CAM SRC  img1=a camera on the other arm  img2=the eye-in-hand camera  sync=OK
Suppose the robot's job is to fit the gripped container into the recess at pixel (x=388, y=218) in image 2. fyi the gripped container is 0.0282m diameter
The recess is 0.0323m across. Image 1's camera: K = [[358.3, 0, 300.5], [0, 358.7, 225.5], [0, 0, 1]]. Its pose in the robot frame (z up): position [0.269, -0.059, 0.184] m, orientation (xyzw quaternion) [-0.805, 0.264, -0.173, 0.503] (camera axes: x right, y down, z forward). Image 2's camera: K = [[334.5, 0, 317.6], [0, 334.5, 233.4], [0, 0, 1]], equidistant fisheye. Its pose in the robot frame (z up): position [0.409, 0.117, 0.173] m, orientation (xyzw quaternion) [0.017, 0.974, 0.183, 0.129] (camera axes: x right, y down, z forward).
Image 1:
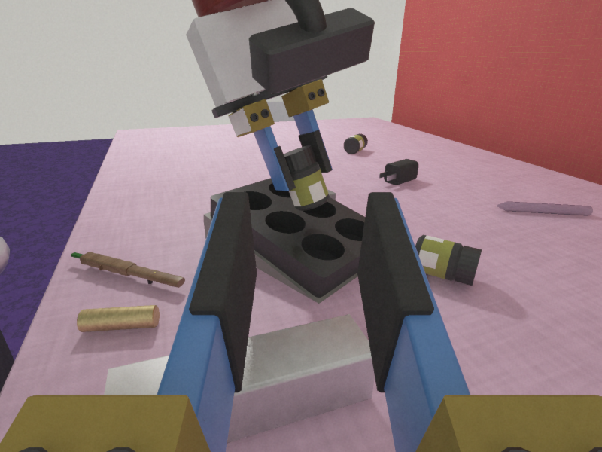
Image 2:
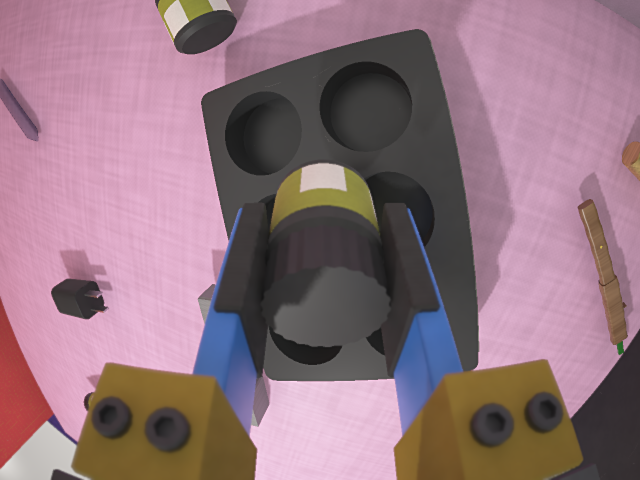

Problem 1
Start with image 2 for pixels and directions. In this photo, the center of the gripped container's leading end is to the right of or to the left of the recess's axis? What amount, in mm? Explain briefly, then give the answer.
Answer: Leading end at (323, 198), recess at (388, 218)
Gap along the axis ≈ 16.7 mm
Pushed straight in, it lands at (336, 194)
Its miss has a component of 52.4 px left
Scale that way ≈ 2.85 px/mm
Offset = 52.4 / 2.85 = 18.4 mm
Answer: Left, 18.4 mm
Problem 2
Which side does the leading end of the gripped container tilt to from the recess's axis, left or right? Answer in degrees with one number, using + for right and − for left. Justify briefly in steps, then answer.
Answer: Leading end at (323, 198)
30 mm back along its center line: (324, 268)
If it were straight, that would be at (286, 210)
The difference has a component of 32.2 px right
At about 4.23 px/mm, that's 32.2 / 4.23 = 7.6 mm
Its back end leans asin(7.6 / 30) = 15° that way, so its leading end points left
Answer: -15
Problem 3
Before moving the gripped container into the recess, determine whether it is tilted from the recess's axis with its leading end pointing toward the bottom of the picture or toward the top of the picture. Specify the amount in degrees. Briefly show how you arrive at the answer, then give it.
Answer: Leading end at (323, 198)
30 mm back along its center line: (324, 268)
If it were straight, that would be at (286, 210)
The difference has a component of 59.5 px toward the bottom of the picture
At about 4.34 px/mm, that's 59.5 / 4.34 = 13.7 mm
Its back end leans asin(13.7 / 30) = 27° that way, so its leading end points toward the top of the picture
Answer: Up, 27°
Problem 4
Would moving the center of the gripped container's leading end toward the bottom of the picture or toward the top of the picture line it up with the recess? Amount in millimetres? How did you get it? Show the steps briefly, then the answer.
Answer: Leading end at (323, 198), recess at (388, 218)
Gap along the axis ≈ 16.7 mm
Pushed straight in, it lands at (336, 194)
Its miss has a component of 22.5 px toward the top of the picture
Scale that way ≈ 2.87 px/mm
Offset = 22.5 / 2.87 = 7.8 mm
Answer: Down, 7.8 mm
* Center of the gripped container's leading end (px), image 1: (313, 204)
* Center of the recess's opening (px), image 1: (285, 221)
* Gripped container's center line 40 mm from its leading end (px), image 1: (295, 155)
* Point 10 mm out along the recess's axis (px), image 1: (287, 210)
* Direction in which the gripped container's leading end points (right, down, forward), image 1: [0.34, 0.89, 0.30]
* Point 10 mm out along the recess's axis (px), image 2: (385, 223)
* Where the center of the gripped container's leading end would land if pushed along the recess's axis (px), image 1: (309, 222)
